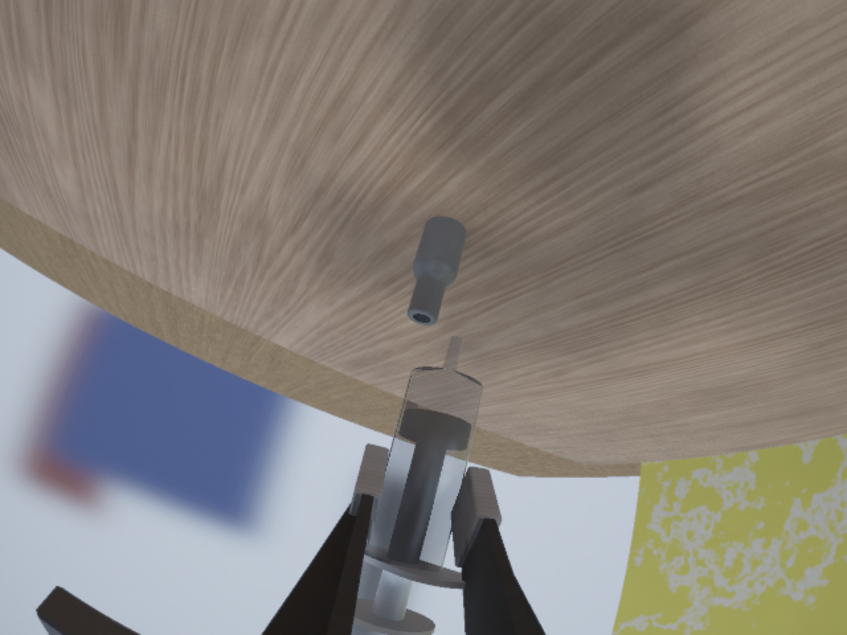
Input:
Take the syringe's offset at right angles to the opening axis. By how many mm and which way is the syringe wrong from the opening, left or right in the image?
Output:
10.9 mm right

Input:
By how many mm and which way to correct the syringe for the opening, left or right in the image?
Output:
10.9 mm left
